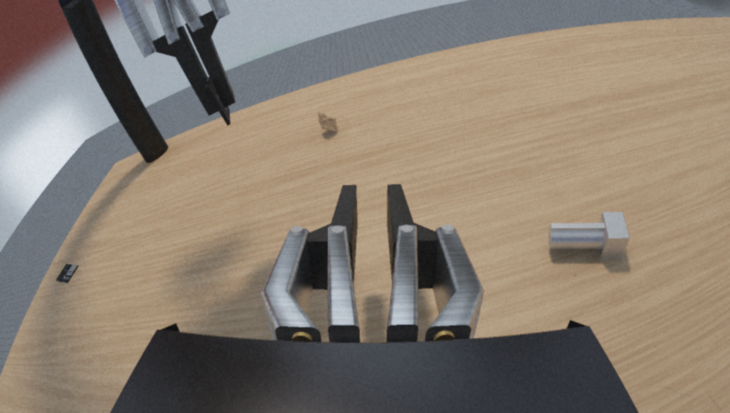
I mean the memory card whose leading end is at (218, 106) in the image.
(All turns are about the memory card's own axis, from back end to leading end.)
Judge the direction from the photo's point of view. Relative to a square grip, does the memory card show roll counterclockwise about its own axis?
yes
